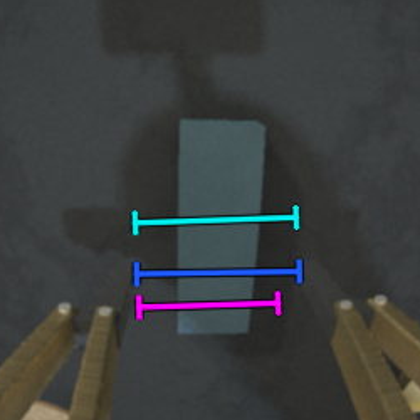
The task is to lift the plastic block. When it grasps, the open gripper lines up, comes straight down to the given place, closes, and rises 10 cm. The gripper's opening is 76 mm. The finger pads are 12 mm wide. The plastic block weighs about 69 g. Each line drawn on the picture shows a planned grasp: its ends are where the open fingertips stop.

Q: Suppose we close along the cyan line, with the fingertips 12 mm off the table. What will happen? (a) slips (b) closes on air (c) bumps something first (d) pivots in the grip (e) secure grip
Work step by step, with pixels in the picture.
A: Open fingertips: (135, 222) and (296, 217)
Way in: clear.
The fingers overlap it by 8 mm from their tips.
Width at the pads: 35 mm
Once gripped, the pads press on it head-on.
Weight: about 69 g
Center of mass: (216, 234), 7 mm horizontally from the middle of where it's gripped
The pads can hold that.
Answer: e
